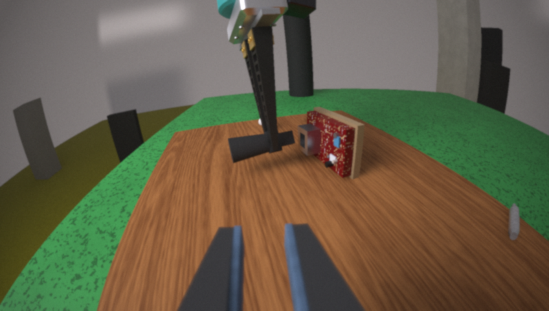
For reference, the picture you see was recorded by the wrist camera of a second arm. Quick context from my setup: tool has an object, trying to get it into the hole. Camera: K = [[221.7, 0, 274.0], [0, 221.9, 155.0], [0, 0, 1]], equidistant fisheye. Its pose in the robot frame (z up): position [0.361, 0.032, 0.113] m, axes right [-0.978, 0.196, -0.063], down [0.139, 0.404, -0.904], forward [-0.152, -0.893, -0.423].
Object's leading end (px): (292, 137)
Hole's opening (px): (302, 140)
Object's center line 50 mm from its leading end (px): (246, 147)
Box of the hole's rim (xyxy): [299, 131, 304, 148]
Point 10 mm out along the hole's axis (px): (294, 142)
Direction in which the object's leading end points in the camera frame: [0.94, -0.22, 0.24]
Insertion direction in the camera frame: [0.94, -0.20, 0.29]
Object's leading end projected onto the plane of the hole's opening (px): (301, 135)
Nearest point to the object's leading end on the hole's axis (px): (293, 142)
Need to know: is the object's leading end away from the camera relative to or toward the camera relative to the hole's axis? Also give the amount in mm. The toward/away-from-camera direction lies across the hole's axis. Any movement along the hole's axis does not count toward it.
Hard to tell from this view: probably between 4 mm toward and 8 mm away. I'd look again from closer, or from another side.
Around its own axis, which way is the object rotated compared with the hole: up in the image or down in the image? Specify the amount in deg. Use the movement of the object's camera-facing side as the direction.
Can't tell exactly from this view: somewhere between 49.0 degrees up and 13.0 degrees up. A closer look or another angle would help.
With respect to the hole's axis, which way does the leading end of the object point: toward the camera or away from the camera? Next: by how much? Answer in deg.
Toward, 2.4 degrees
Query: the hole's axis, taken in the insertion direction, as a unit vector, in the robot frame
[-0.99, -0.15, 0.00]
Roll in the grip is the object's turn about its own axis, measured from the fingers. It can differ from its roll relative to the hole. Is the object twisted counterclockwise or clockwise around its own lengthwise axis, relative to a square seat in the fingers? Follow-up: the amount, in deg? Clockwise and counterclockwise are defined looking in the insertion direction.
Can't tell exactly from this view: somewhere between 0.0 degrees and 36.0 degrees counterclockwise. I'd look again from closer, or from another side.
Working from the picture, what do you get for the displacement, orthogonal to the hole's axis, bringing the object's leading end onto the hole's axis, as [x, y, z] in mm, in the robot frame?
[-0.2, 1.4, -5.0]
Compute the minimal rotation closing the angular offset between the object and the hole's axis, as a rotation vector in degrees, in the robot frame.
[0, -2, 2]
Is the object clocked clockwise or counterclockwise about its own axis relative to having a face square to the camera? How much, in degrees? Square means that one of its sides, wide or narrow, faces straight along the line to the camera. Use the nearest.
Hard to tell from this view: somewhere between 13.0 degrees clockwise and 23.0 degrees counterclockwise. I'd look again from closer, or from another side.
